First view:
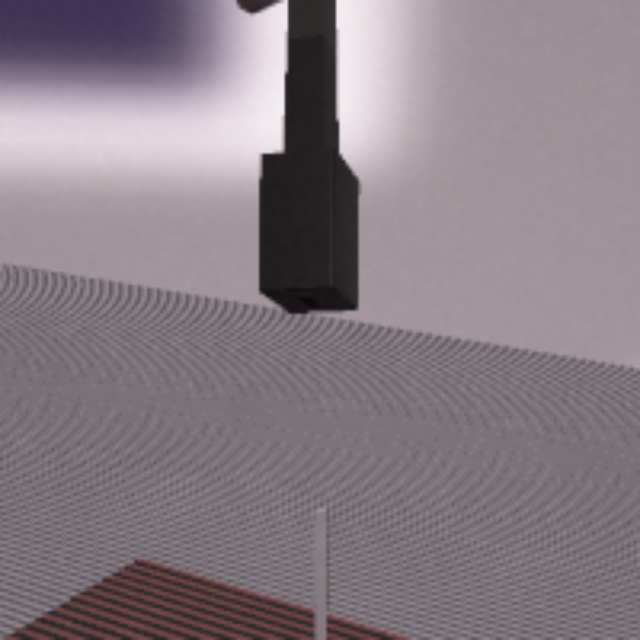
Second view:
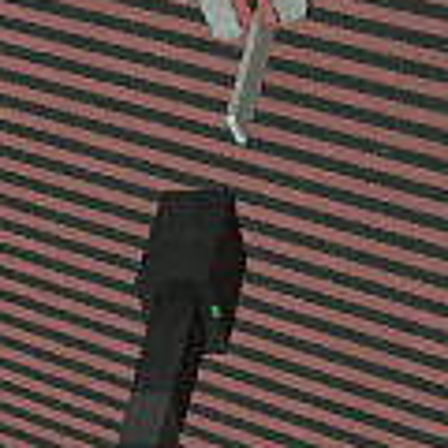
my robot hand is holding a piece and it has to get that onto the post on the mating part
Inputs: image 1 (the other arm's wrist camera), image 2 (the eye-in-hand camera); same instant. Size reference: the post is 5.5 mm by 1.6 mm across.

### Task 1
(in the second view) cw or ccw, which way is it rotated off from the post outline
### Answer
cw
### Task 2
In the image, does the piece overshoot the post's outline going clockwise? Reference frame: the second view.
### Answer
Yes.
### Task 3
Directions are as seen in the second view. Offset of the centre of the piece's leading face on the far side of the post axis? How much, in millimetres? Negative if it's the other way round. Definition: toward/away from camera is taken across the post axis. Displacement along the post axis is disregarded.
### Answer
-4.0
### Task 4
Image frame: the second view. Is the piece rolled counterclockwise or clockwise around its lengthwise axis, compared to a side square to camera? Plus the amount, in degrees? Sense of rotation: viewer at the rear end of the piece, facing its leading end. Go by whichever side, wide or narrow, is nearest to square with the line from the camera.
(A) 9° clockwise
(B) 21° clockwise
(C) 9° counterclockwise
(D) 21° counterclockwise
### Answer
D
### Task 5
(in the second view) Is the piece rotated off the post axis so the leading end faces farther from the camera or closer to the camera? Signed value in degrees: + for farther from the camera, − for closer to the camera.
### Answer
0
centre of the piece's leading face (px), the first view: (310, 302)
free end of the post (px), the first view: (321, 509)
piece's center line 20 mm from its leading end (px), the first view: (311, 156)
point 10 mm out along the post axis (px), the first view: (322, 437)
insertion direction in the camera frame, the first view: [-0.01, 1.00, -0.02]
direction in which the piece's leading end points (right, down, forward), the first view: [-0.01, 1.00, -0.02]
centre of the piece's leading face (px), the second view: (205, 227)
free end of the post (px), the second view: (235, 132)
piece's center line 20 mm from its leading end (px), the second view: (179, 326)
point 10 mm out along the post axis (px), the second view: (225, 170)
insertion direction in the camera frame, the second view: [0.21, -0.63, 0.75]
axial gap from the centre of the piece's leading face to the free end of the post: 28.2 mm
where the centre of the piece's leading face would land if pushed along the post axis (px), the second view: (236, 112)
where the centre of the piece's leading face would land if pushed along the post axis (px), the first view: (308, 508)
